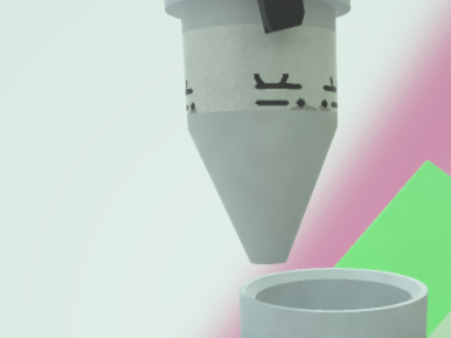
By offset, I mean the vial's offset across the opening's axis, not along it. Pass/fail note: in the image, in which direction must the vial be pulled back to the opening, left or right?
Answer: Right
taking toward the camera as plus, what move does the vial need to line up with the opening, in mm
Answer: -3.4 mm
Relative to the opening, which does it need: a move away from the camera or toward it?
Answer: away
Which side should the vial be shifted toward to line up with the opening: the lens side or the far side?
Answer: the far side
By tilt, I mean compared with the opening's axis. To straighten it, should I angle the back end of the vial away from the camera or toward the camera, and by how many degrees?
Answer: Toward the camera, 4 degrees
